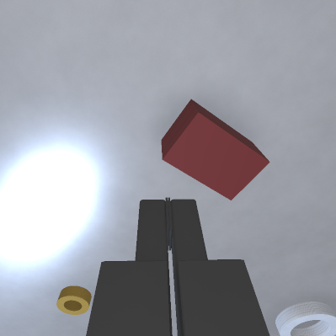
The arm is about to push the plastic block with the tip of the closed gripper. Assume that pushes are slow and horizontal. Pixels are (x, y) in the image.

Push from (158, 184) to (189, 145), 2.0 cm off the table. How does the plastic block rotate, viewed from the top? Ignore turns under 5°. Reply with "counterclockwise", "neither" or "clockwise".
clockwise
